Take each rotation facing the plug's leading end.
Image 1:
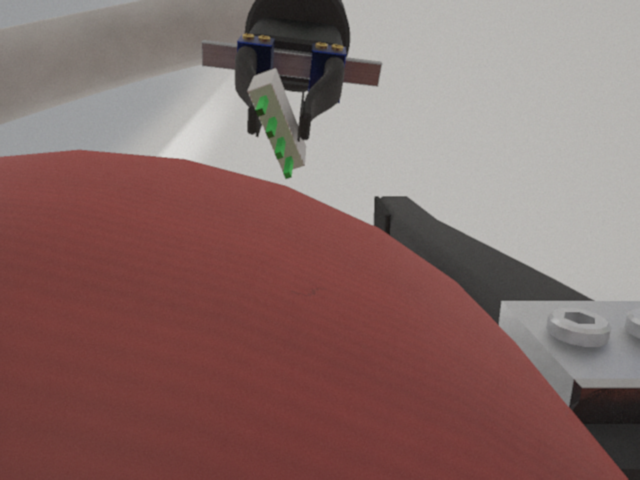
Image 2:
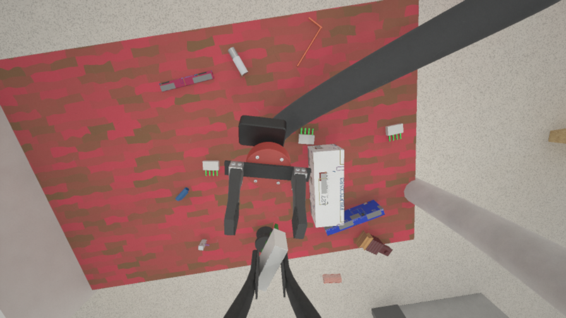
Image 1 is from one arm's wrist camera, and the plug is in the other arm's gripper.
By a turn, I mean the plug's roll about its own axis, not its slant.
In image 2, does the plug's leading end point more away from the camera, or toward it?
away

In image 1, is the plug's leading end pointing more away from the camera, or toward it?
toward

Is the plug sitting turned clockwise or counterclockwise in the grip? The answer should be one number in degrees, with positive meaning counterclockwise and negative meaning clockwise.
+26
